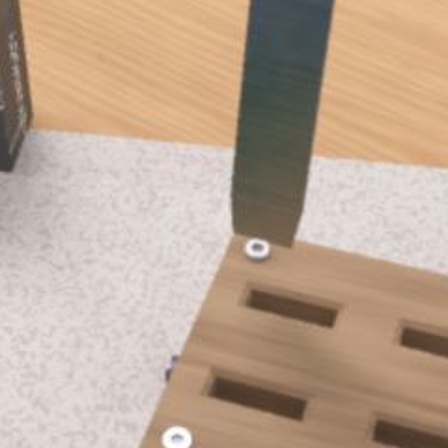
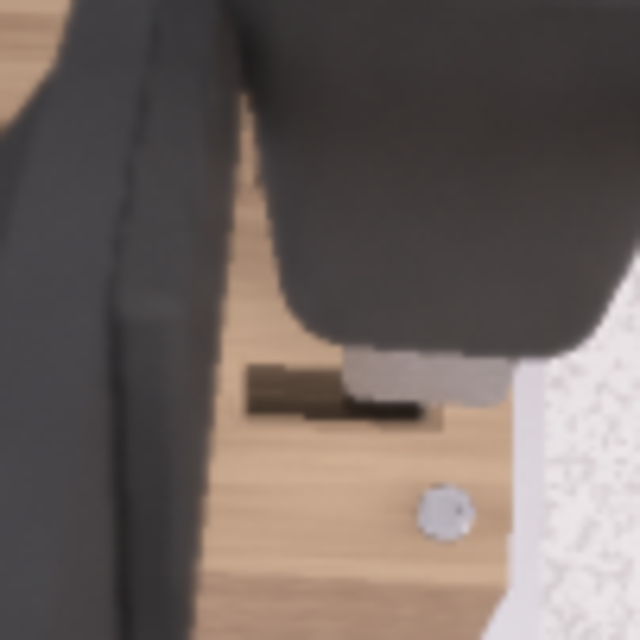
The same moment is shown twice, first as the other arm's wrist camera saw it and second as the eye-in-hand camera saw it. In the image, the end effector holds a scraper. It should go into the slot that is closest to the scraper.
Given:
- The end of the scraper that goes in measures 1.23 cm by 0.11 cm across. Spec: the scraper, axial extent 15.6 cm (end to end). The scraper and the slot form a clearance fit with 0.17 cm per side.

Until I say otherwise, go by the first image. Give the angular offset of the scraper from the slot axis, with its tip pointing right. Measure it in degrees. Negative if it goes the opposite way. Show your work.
Tip at [262, 239]
30 mm back along its center line: [280, 91]
If it were straight, that would be at [269, 100]
The difference has a component of 10.7 px right
At about 6.66 px/mm, that's 10.7 / 6.66 = 1.6 mm
Its tail end leans asin(1.6 / 30) = 3° that way, so its tip points left
Final answer: -3

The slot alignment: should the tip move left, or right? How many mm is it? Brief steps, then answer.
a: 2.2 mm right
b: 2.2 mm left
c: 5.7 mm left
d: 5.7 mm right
Tip at [262, 239], slot at [291, 305]
Gap along the axis ≈ 11.2 mm
Pushed straight in, it lands at [259, 284]
Its miss has a component of 33.0 px left
Scale that way ≈ 5.84 px/mm
Offset = 33.0 / 5.84 = 5.7 mm
Final answer: d

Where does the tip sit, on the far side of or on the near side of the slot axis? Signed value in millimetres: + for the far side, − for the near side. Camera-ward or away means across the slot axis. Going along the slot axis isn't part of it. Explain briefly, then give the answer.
The first image: tip at [262, 239], slot at [291, 305]
The second image: tip at [423, 399], slot at [338, 391]
Let g be the gap along the axis, d the offset away from the first image's camera, and s the offset to the right in the first image
s ≈ -5.6 mm
In the first image it looks 10.4 mm out along the axis: 0.66 g + 0.75 d + 0.01 s = 10.4
In the second image it looks 0.3 mm out along the axis: 0.21 g - 0.93 d - 0.32 s = 0.3
Solving: g = 11.2 mm, d = 4.1 mm
Final answer: 4.1

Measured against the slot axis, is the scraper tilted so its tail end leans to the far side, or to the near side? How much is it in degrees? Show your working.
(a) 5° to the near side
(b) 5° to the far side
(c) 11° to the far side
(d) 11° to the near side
If it were straight, the scraper would be seen about 44° from end-on
It's seen about 49° from end-on
Its tail end leans 49 - 44 = 5° to the far side, so its tip points to the near side
Final answer: b

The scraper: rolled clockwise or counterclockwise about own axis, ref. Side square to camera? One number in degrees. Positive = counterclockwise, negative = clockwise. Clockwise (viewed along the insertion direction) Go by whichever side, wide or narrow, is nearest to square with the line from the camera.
-13
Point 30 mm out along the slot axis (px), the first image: [301, 175]
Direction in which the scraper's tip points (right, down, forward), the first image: [-0.05, 0.76, 0.65]
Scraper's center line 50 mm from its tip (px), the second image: [437, 306]
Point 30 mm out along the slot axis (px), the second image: [350, 307]
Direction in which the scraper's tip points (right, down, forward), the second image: [0.03, 0.27, 0.96]
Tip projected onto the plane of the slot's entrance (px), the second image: [415, 427]

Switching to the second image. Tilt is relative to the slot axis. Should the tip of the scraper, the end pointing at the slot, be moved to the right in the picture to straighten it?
No

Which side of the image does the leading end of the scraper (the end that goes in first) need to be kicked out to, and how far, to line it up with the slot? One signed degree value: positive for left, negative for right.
2°
